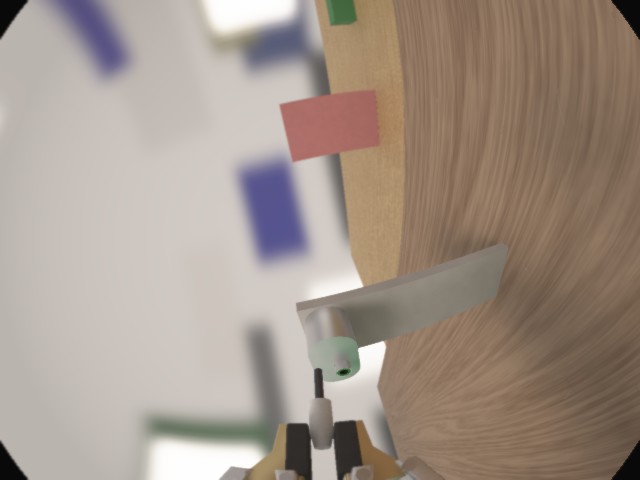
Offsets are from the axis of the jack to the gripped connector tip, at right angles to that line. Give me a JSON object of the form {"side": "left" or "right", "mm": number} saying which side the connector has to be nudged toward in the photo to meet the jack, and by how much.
{"side": "right", "mm": 12.2}
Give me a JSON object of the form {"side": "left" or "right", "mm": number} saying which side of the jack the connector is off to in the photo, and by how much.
{"side": "left", "mm": 12.2}
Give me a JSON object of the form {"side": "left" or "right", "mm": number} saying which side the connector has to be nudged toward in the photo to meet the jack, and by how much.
{"side": "right", "mm": 12.2}
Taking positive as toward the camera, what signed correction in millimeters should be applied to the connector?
-13.9 mm
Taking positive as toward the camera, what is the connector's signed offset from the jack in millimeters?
+13.9 mm
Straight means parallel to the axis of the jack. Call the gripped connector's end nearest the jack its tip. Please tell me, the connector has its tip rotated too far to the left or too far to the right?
Too far to the right.
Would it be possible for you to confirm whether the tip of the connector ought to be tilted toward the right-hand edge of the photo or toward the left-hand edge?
It ought to be tilted toward the left-hand edge.
